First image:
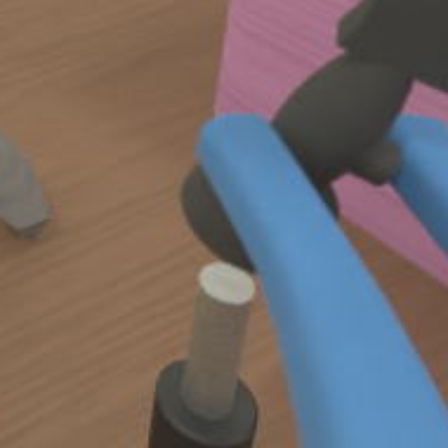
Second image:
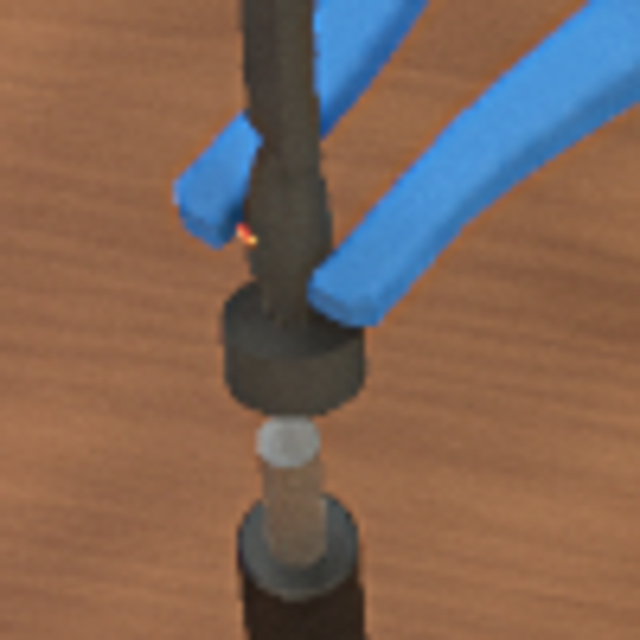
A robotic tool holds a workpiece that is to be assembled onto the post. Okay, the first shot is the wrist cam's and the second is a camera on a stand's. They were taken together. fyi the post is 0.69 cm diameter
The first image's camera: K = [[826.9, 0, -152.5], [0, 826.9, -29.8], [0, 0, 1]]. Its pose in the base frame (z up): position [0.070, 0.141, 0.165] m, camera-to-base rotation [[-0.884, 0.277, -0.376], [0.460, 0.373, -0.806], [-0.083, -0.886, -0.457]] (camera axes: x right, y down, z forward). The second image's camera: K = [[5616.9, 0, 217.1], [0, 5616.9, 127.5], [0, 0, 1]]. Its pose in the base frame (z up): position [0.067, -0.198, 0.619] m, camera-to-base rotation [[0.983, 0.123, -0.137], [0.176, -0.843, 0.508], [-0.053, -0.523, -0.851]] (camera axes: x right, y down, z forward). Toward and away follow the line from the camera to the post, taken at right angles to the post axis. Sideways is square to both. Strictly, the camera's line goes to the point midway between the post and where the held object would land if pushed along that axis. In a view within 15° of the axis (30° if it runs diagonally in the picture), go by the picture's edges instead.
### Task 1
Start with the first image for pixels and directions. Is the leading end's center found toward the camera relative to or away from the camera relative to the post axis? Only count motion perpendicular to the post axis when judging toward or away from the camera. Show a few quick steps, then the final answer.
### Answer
The first image: leading end at [240, 217], post at [226, 282]
The second image: leading end at [295, 375], post at [288, 440]
Let g be the gap along the axis, d the offset away from the first image's camera, and s the offset to the right in the first image
s ≈ 0.2 mm
In the first image it looks 8.2 mm out along the axis: 0.7 g + 0.71 d = 8.2
In the second image it looks 1.4 mm across the axis (right is positive): -0.94 d - 0.34 s = 1.4
Solving: g = 13.3 mm, d = -1.6 mm
=> toward

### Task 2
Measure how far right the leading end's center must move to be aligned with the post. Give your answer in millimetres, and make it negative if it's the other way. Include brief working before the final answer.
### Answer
Leading end at [240, 217], post at [226, 282]
Gap along the axis ≈ 13.3 mm
Pushed straight on, it lands at [226, 291]
Its miss has a component of 1.7 px right
Scale that way ≈ 8.41 px/mm
Offset = 1.7 / 8.41 = 0.2 mm
=> -0.2

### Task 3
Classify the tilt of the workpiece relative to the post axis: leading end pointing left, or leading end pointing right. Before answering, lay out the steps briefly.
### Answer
Leading end at [240, 217]
30 mm back along its center line: [379, 70]
If it were straight, that would be at [276, 13]
The difference has a component of 109.7 px right
At about 10.92 px/mm, that's 109.7 / 10.92 = 10.0 mm
Its back end leans asin(10.0 / 30) = 19° that way, so its leading end points left
=> left

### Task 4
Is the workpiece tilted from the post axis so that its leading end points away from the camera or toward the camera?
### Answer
away

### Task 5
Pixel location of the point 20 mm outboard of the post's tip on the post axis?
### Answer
[247, 168]

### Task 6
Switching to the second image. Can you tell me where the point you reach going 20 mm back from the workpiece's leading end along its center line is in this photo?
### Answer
[288, 230]

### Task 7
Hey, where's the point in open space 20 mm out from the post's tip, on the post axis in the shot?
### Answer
[281, 351]

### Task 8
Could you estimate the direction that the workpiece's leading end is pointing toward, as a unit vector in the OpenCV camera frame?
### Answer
[0.05, 0.80, 0.60]

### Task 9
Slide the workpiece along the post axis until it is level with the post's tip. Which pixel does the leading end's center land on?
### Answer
[300, 433]
